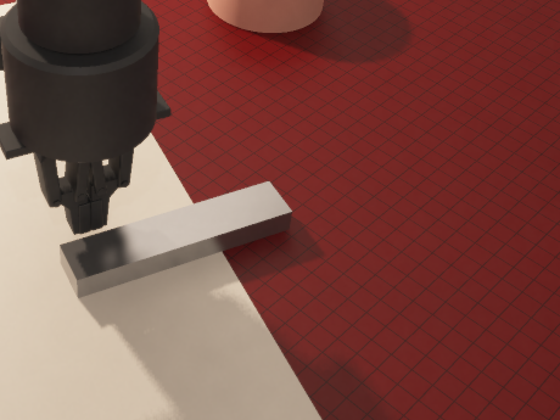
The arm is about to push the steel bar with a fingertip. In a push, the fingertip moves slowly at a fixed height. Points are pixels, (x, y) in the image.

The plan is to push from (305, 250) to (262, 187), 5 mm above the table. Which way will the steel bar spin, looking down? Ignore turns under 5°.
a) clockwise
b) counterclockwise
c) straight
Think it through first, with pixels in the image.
In the image, it goes mostly up.
The center of mass is at (178, 236).
The push's line passes right of the center of mass.
Pushing up, right of the center of mass, turns it counterclockwise.
Answer: b
